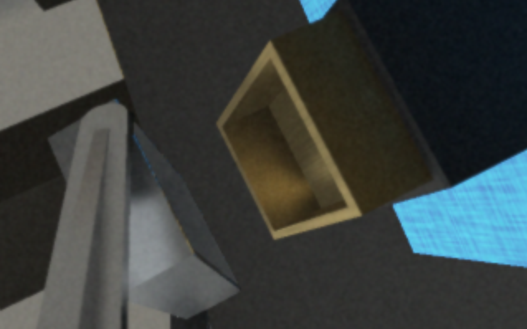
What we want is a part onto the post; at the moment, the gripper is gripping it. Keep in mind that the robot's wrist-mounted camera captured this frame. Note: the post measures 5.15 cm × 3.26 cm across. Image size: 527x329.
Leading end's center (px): (187, 207)
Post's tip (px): (272, 158)
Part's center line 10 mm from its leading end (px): (150, 227)
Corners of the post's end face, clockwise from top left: (269, 40), (361, 215), (274, 239), (216, 123)
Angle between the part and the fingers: 73.7 deg
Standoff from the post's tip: 17.1 mm
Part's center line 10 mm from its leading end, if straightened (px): (149, 224)
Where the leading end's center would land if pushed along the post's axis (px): (250, 177)
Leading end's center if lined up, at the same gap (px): (199, 193)

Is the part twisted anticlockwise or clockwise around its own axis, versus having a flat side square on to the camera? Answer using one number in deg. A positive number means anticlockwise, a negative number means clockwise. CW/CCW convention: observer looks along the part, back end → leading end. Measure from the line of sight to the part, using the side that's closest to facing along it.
19.5

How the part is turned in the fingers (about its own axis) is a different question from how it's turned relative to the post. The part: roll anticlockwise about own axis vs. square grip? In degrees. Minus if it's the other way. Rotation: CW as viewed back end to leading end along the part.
-23.8

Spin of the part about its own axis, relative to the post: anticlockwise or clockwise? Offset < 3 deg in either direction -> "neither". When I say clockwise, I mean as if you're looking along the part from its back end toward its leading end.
Anticlockwise

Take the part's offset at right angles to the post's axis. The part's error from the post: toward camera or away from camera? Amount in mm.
Away from camera, 20.0 mm.

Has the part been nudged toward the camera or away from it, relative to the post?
Away from it

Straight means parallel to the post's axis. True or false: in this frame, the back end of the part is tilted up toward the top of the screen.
False

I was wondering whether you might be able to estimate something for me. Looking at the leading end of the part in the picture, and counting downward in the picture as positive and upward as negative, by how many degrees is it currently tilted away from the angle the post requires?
-4.2°

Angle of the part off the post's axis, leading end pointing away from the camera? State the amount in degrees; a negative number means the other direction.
-15.1

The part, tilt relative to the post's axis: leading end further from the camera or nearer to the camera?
Nearer
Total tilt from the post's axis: 15.7 deg
